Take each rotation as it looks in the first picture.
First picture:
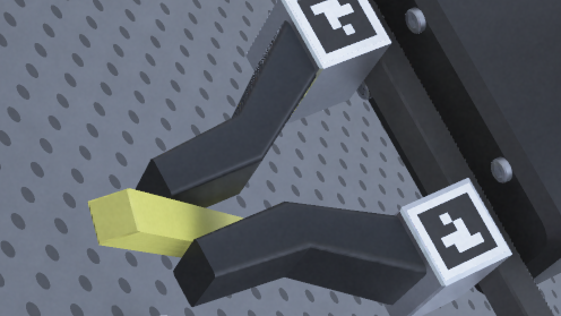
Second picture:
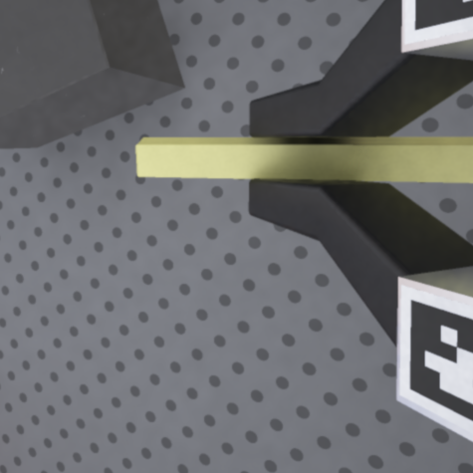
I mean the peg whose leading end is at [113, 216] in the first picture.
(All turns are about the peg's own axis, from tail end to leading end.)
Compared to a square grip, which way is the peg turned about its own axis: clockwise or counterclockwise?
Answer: clockwise

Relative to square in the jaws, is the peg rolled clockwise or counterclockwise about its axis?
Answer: clockwise

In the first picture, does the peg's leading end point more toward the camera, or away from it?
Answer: toward
